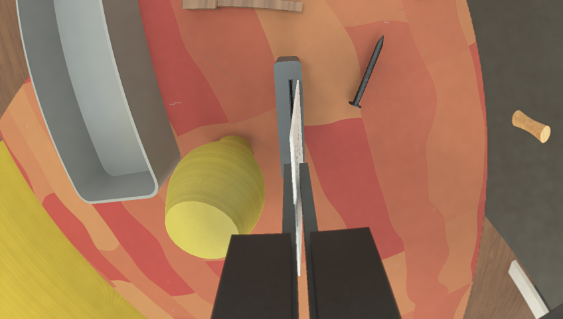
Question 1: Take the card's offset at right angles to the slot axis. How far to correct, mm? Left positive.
4 mm
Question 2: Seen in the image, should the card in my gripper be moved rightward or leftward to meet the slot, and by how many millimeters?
Leftward, 4 mm
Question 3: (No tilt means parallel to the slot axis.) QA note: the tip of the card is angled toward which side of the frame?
Right
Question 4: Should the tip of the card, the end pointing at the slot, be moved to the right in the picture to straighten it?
No
